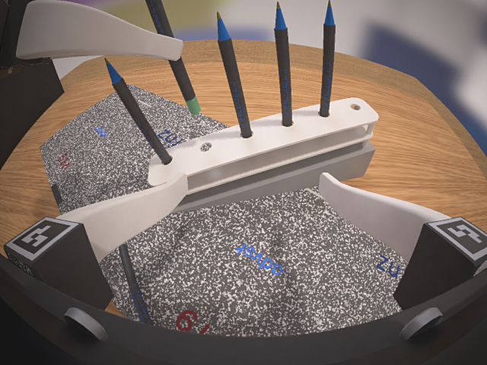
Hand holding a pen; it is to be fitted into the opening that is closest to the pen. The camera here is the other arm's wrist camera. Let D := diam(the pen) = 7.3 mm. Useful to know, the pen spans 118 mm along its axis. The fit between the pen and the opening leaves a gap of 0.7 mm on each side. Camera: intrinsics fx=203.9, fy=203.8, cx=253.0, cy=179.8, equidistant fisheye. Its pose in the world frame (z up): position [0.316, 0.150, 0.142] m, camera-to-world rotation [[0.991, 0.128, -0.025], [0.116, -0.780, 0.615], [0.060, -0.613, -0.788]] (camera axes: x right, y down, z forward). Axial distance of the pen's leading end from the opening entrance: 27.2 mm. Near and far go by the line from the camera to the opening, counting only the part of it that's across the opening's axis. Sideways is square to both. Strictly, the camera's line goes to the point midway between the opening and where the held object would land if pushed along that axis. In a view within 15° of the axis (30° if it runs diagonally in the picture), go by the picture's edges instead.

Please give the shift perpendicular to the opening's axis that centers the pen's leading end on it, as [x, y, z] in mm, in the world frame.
[-1.1, -4.8, -0.6]
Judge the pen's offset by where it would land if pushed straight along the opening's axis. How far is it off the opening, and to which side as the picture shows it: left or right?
4 mm to the right
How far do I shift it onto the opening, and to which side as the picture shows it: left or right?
4 mm to the left
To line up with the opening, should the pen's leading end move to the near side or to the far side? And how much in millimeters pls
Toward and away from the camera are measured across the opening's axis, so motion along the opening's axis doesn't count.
Near side, 3 mm
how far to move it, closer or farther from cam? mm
closer, 3 mm
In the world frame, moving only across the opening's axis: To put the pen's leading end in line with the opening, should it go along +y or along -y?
-y
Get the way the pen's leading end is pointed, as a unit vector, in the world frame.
[0.20, 0.08, -0.98]
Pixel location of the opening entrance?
[205, 146]
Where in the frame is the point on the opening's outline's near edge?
[207, 150]
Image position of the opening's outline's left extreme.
[199, 149]
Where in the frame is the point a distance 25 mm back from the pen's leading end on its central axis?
[182, 79]
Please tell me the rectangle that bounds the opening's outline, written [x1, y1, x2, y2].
[199, 142, 211, 151]
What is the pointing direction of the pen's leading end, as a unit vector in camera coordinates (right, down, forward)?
[0.15, 0.56, 0.81]
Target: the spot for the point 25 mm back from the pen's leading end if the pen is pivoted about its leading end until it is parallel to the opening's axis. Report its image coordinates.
[182, 79]
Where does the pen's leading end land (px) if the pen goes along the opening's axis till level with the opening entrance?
[208, 141]
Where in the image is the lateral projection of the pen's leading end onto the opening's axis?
[192, 117]
